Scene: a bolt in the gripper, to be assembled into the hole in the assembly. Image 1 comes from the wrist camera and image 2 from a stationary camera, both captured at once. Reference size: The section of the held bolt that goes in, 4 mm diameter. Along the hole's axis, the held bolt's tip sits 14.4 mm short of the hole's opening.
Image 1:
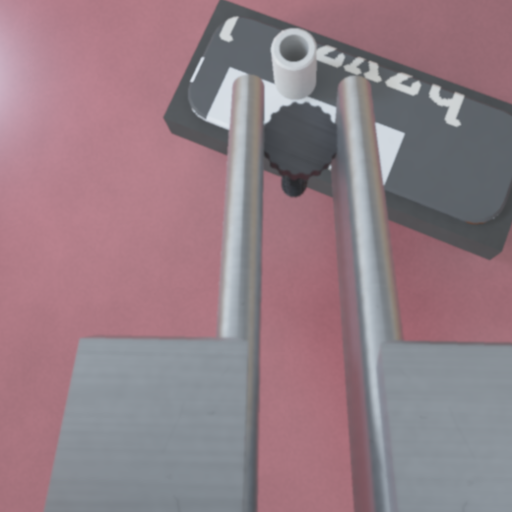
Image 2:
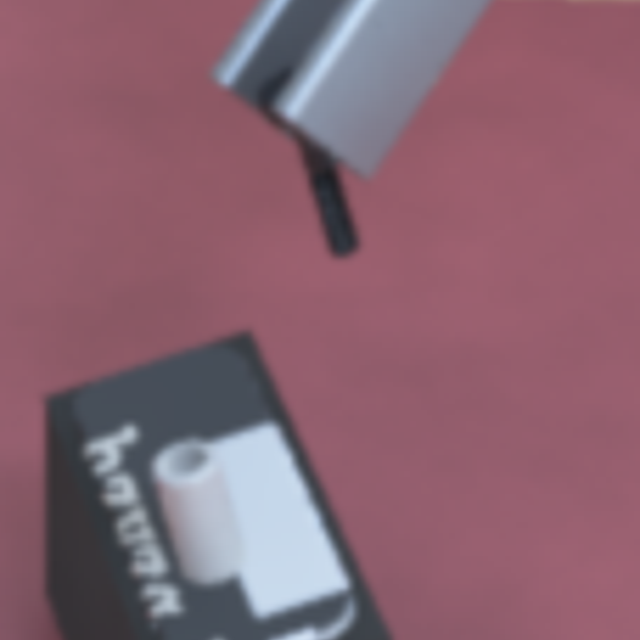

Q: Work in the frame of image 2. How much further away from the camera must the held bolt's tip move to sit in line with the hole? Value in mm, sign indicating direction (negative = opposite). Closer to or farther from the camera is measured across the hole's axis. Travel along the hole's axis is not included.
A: -13.7

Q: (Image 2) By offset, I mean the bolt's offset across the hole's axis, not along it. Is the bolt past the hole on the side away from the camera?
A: Yes

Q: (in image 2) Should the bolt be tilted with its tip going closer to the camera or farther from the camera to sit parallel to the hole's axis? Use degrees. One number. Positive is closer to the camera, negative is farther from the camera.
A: -3

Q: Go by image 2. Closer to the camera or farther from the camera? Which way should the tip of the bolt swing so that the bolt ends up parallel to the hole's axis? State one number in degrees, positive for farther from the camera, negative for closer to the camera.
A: 3

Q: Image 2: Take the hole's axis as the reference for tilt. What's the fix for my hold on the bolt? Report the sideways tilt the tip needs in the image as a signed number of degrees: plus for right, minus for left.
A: -2°
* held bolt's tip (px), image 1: (293, 185)
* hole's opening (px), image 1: (293, 48)
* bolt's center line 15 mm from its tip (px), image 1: (297, 157)
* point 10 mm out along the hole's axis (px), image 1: (292, 24)
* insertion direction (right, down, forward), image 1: [0.06, 0.29, 0.96]
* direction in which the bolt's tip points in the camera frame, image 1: [0.01, 0.29, 0.96]
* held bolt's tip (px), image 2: (345, 249)
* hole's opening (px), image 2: (185, 460)
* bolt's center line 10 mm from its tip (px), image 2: (325, 181)
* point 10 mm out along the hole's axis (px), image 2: (166, 395)
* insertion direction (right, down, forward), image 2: [0.27, 0.81, 0.52]
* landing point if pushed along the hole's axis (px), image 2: (370, 343)
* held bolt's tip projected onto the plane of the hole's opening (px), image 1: (295, 206)
